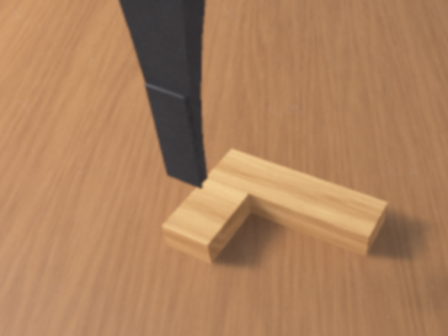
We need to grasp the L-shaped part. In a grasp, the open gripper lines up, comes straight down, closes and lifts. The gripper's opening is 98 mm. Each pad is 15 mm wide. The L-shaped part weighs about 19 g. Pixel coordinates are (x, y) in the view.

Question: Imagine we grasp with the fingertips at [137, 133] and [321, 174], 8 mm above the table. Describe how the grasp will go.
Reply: A finger catches its edge, and pushes it aside.
